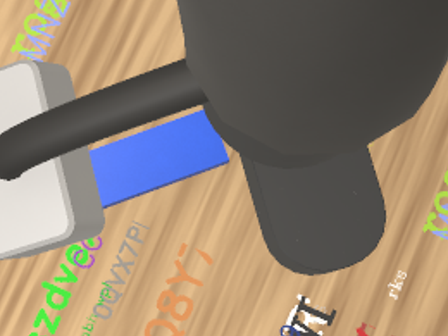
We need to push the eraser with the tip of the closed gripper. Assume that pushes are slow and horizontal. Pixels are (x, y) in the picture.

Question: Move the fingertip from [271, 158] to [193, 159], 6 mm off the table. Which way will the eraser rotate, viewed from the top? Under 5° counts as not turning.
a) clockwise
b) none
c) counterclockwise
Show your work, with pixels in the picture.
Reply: In the picture, it goes mostly left.
The center of mass is at [153, 159].
The push's line passes through the center of mass.
Pushing left, through the center of mass, slides it with almost no turn.
Answer: b
